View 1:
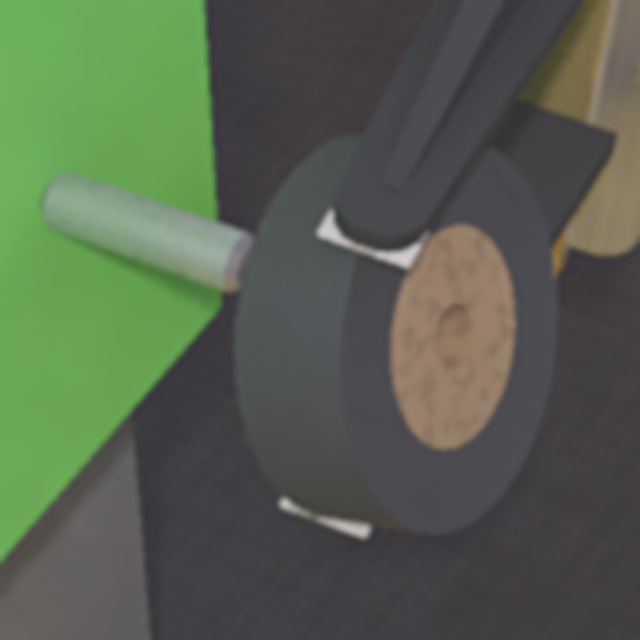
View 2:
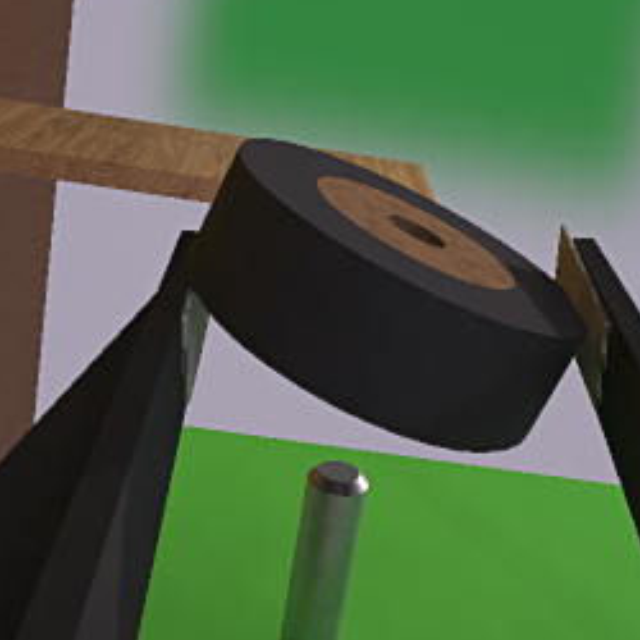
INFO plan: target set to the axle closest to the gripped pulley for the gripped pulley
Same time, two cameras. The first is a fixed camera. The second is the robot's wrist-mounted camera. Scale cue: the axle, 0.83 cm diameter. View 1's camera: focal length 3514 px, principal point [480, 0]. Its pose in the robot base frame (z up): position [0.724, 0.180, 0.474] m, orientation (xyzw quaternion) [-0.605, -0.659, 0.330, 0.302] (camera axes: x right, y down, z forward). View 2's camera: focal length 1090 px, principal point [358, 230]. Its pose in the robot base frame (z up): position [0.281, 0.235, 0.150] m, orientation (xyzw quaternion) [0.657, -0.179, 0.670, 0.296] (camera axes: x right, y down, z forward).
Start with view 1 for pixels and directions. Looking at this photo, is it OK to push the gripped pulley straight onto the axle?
Not yet. Tilt the gripped pulley's back end 11° down in the image and 13° away from the camera, pivoting on its leading end. Shift the gripped pulley 3.0 mm up in the image and 2.5 mm away from the camera. Then slide it straight on.
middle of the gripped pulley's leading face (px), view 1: [346, 325]
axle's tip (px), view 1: [247, 266]
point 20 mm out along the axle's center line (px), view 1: [378, 312]
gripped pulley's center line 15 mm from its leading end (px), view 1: [441, 335]
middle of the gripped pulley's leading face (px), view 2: [358, 340]
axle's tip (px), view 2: [339, 471]
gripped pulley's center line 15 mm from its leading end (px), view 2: [409, 243]
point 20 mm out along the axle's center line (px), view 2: [364, 334]
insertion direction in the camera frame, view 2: [-0.16, 0.95, 0.28]
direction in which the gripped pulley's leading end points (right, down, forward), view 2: [-0.45, 0.86, 0.23]
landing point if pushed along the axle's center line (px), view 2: [337, 456]
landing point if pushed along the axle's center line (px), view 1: [232, 284]
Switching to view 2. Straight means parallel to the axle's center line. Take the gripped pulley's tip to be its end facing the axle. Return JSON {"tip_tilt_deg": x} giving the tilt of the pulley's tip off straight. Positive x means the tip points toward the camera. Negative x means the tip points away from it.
{"tip_tilt_deg": 3}
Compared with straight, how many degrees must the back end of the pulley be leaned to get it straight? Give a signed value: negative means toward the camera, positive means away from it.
-3°
